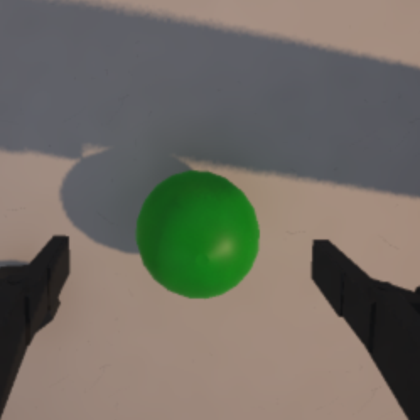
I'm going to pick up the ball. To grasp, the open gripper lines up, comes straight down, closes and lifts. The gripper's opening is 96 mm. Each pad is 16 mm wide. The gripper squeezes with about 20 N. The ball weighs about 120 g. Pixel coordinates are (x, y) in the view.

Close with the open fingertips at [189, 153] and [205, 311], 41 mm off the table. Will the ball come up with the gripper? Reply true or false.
true
